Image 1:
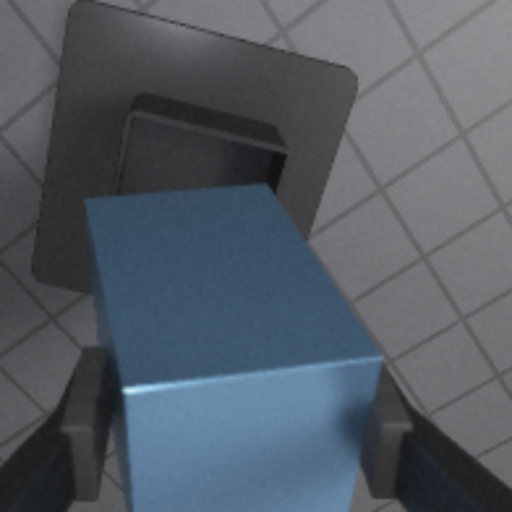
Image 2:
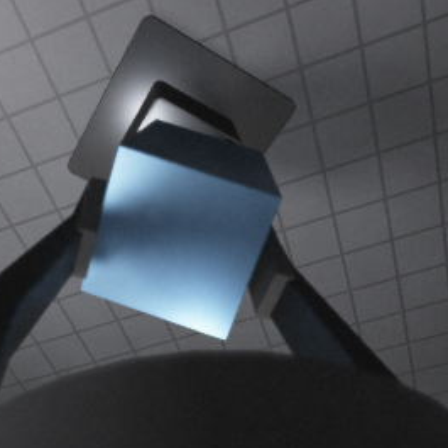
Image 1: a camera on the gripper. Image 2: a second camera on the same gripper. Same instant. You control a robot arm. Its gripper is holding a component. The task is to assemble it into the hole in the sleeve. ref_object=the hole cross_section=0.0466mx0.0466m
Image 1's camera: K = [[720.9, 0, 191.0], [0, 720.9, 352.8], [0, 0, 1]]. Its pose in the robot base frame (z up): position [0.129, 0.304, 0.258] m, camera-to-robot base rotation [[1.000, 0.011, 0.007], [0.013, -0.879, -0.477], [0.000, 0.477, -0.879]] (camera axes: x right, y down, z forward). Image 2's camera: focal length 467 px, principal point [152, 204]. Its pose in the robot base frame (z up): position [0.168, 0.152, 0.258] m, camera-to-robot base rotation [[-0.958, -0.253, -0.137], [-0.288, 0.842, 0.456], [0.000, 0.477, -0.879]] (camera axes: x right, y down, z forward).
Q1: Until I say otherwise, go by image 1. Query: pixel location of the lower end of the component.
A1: [177, 270]
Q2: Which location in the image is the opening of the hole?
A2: [192, 211]
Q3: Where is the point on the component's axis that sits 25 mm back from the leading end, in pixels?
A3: [197, 323]
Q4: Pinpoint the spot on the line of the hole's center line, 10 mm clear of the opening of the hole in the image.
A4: [192, 221]
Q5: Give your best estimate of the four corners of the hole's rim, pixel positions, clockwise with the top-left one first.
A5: [131, 115], [287, 154], [245, 295], [103, 264]
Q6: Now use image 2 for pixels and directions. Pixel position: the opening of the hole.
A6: [176, 162]
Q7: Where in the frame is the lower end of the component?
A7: [192, 186]
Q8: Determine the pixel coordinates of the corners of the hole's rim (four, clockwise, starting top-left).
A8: [159, 99], [241, 146], [191, 218], [113, 179]
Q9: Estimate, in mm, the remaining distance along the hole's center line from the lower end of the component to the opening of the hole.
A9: 34.4 mm
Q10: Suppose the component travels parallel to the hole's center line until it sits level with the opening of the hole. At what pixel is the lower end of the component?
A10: [186, 155]
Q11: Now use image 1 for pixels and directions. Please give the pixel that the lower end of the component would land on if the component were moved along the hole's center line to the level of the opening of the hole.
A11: [179, 228]
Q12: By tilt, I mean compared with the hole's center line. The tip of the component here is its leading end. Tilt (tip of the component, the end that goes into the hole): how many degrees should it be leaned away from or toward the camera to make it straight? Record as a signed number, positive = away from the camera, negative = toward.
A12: 9°
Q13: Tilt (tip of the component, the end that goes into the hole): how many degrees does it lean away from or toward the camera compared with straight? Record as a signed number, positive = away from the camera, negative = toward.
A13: -9°
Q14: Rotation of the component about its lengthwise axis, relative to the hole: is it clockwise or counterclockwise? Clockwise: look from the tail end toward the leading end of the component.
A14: counterclockwise
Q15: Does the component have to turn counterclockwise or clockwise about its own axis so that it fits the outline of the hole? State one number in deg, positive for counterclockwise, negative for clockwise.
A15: -14
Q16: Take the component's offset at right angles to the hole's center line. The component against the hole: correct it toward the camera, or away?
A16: toward the camera
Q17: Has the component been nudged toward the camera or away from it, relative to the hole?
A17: Away from it
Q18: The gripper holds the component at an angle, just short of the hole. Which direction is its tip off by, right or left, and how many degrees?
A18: Left, 12 degrees
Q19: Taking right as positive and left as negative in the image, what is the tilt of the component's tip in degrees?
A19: -12°
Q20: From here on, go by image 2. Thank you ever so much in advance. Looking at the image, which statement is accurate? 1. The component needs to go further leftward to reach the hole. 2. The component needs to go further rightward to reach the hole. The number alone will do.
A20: 1
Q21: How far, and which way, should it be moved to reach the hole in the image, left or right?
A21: 5.7 mm left
